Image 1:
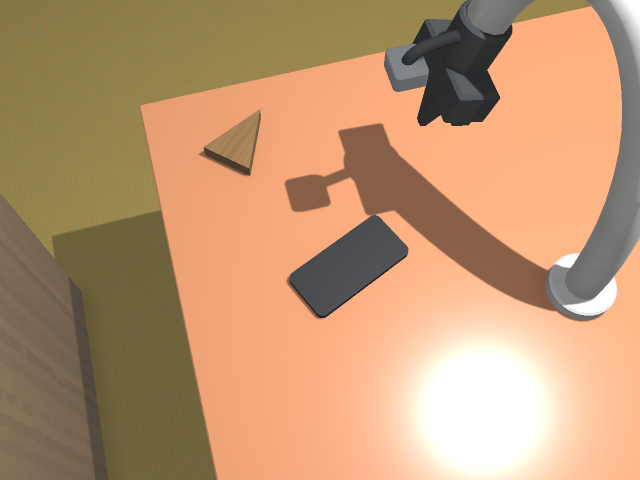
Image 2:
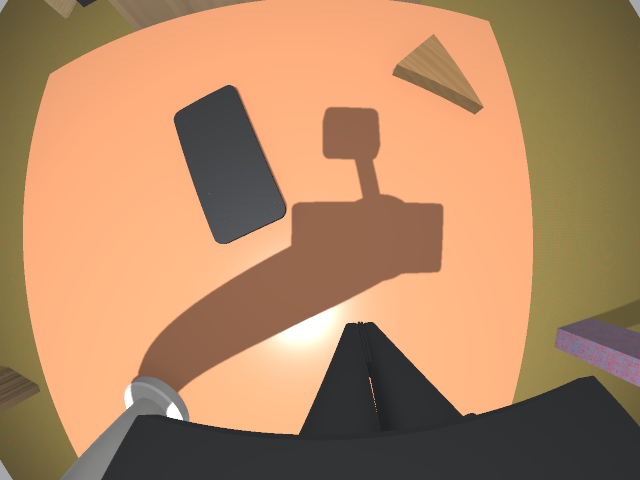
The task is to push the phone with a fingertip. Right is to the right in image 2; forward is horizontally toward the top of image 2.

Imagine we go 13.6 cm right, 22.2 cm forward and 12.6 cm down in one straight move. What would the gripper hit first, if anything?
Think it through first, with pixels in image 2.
Path of the gripper's tip: (359, 329) to (457, 80)
Height above the table: 13.8 cm to 1.2 cm
After 26.5 cm, a finger hits the triangular block at (455, 91).
Answer: The triangular block
